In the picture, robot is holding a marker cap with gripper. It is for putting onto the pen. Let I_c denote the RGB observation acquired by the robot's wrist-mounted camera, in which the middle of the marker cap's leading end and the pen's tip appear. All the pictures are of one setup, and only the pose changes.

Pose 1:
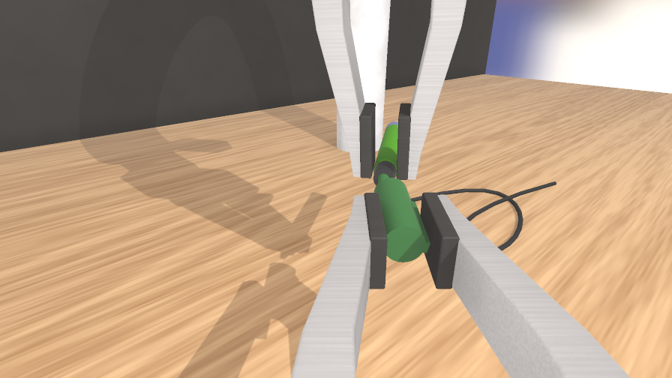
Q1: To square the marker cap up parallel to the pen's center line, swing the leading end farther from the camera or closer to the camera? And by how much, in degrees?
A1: 1° farther
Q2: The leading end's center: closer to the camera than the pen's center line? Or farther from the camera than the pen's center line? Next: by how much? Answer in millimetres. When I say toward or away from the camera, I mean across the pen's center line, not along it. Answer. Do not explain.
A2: 2 mm closer

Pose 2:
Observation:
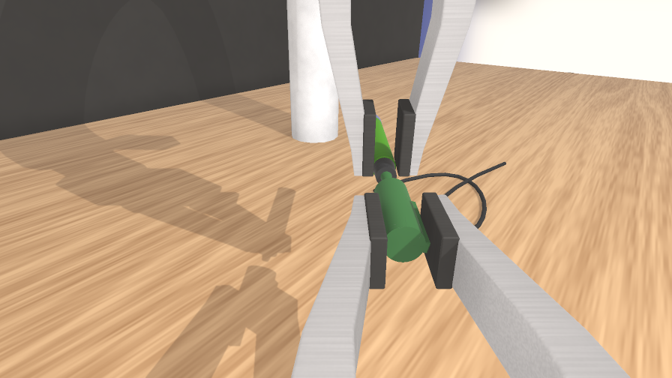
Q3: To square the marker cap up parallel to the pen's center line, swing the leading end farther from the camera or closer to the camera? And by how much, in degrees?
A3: 0°
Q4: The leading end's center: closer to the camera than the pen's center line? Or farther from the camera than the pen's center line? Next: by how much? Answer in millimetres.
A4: 0 mm
